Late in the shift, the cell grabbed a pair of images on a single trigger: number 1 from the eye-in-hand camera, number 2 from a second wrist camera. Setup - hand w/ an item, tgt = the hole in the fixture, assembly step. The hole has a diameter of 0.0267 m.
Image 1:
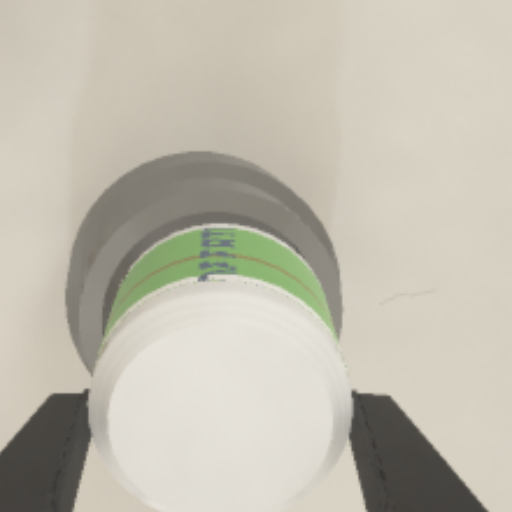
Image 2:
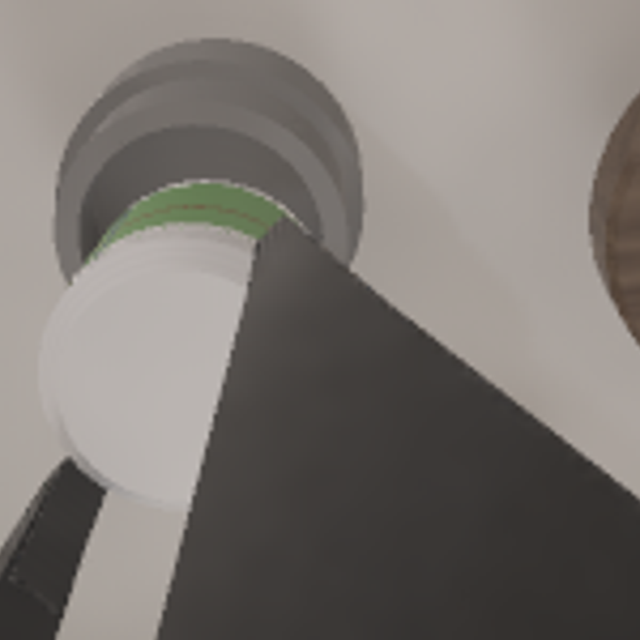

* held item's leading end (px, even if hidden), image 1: [220, 320]
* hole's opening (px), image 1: [213, 321]
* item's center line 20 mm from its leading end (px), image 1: [220, 406]
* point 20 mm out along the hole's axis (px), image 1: [236, 384]
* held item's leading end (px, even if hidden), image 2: [211, 288]
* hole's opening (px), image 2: [200, 241]
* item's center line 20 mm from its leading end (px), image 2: [187, 369]
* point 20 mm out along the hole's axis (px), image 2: [172, 335]
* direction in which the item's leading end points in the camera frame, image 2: [-0.02, -0.20, 0.98]
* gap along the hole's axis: 8 mm
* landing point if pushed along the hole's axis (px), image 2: [219, 255]
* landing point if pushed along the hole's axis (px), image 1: [212, 300]
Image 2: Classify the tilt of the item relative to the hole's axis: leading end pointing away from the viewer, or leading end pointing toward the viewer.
away
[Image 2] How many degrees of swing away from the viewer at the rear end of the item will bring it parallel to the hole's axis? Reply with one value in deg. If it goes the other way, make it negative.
8
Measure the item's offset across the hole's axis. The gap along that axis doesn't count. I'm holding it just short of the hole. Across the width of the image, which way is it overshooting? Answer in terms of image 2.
To the right.
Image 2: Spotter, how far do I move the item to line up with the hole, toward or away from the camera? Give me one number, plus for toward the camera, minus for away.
+1 mm
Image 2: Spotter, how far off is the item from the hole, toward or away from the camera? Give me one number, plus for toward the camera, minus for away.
-1 mm
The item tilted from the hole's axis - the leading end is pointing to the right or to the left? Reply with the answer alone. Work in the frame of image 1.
right
